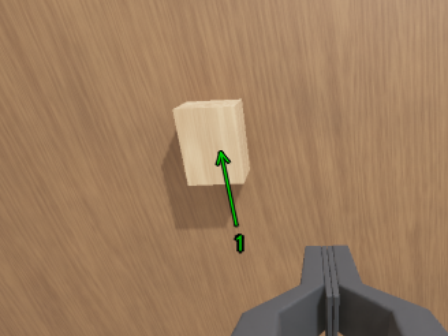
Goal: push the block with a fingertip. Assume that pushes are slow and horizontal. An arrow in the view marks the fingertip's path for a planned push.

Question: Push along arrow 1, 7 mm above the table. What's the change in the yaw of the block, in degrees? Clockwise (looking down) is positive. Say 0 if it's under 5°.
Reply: 0
